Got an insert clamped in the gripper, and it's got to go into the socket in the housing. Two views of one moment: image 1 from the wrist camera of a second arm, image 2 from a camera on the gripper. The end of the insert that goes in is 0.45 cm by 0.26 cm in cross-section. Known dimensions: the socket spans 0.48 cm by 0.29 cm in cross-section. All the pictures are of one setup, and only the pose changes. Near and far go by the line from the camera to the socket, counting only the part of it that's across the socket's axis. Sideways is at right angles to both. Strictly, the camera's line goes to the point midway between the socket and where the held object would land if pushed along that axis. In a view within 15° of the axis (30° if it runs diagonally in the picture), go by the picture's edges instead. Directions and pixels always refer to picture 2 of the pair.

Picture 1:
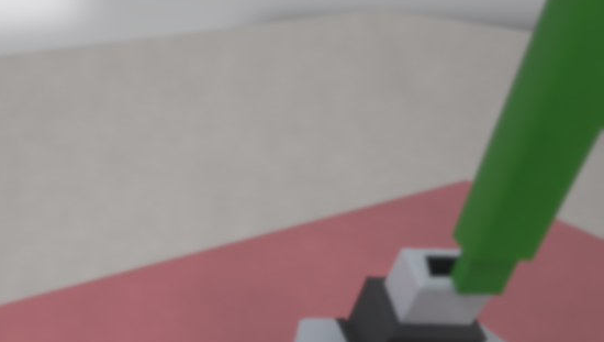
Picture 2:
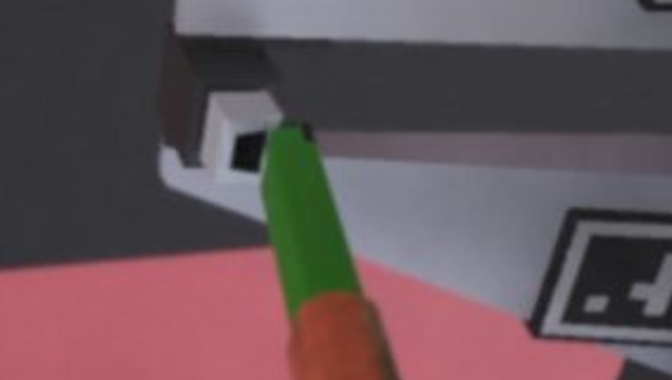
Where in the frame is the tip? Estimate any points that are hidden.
(281, 144)

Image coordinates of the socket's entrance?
(247, 152)

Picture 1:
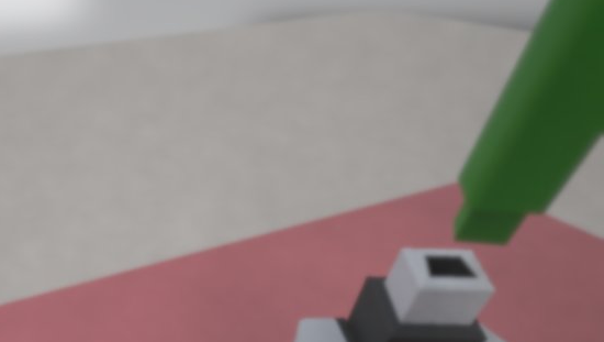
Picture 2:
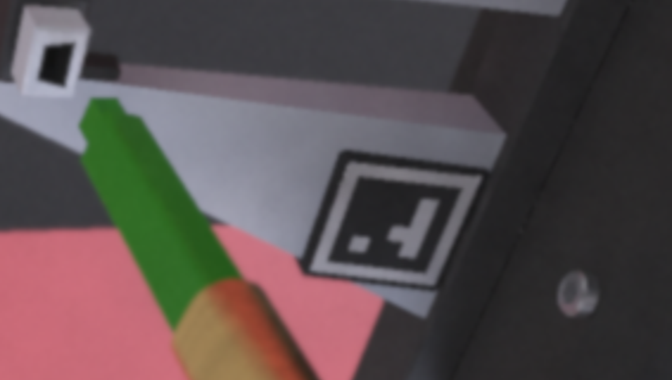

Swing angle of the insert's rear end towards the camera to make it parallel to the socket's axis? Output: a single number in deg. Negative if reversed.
+6

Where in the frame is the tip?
(95, 113)

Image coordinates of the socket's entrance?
(55, 64)
